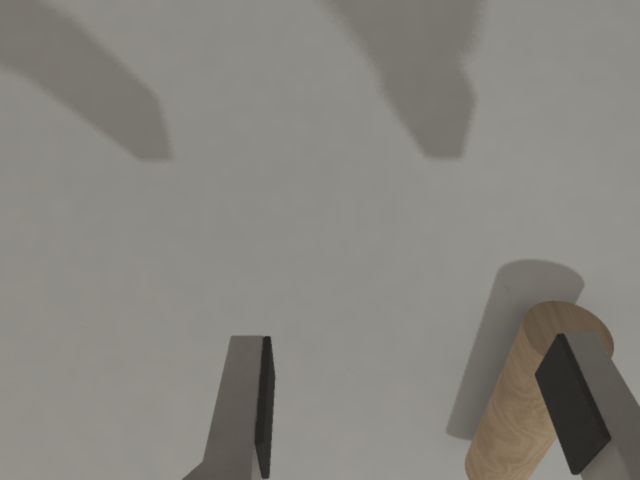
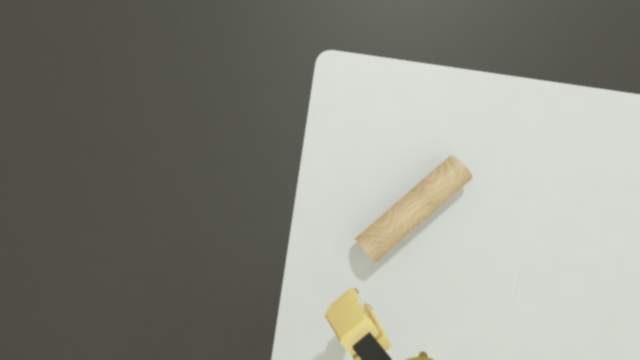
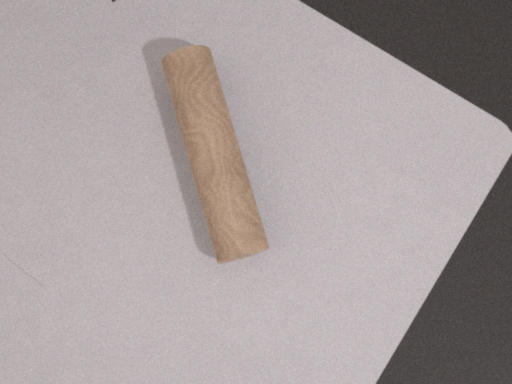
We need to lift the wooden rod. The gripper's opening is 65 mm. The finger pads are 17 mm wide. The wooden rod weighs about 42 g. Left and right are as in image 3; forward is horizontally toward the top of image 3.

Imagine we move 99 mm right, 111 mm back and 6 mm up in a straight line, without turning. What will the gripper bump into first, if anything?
Nothing
